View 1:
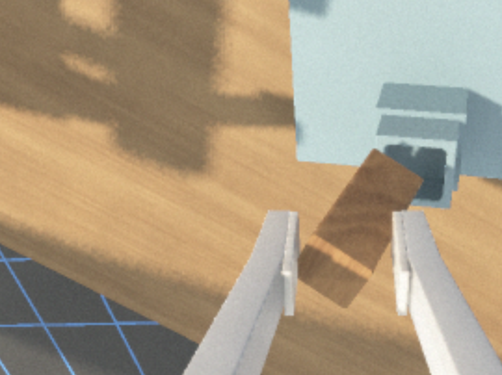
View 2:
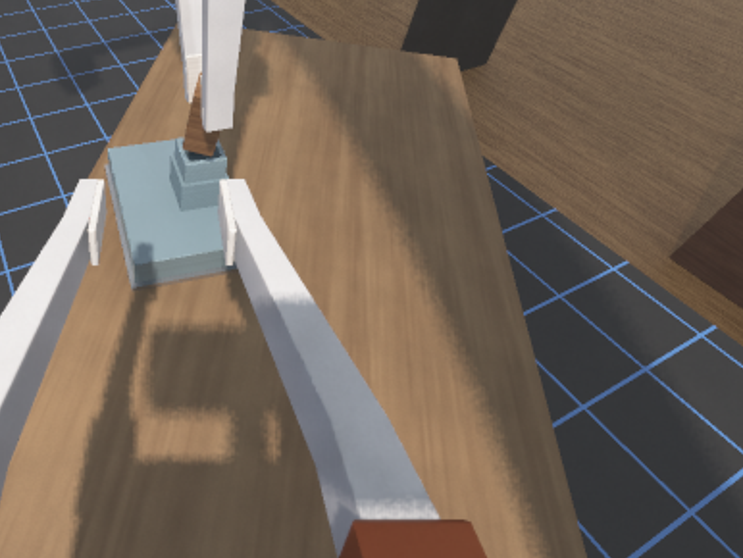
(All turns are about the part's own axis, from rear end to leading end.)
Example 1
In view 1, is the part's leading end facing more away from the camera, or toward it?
Away
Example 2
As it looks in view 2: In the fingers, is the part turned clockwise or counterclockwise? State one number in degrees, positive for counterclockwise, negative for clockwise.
-25
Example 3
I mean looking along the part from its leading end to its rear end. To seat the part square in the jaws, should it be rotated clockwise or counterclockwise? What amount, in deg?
25° clockwise
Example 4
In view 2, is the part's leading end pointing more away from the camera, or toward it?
Away
